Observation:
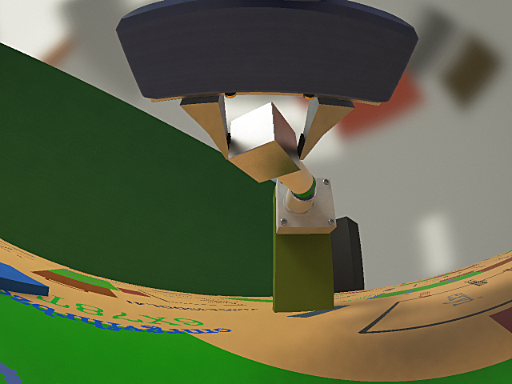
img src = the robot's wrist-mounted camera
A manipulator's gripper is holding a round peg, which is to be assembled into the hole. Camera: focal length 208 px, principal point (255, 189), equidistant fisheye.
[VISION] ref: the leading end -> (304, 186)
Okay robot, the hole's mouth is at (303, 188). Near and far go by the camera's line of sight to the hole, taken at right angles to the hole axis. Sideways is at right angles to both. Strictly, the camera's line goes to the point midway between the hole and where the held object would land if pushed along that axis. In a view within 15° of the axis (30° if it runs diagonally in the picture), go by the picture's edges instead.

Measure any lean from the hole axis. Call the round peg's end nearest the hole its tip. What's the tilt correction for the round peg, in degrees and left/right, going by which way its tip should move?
28° left
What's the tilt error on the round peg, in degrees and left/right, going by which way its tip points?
28° right
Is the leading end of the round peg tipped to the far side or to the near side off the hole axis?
Far side
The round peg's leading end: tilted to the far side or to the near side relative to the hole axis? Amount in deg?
18 degrees to the far side
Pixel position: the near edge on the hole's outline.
(299, 199)
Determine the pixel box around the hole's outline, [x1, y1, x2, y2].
[291, 178, 315, 200]
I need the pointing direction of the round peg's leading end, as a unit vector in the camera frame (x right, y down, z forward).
[0.54, 0.36, 0.76]
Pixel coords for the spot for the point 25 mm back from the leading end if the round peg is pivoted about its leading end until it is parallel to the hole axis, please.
(310, 170)
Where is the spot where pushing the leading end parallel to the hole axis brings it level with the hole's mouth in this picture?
(303, 188)
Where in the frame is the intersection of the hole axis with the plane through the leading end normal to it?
(304, 186)
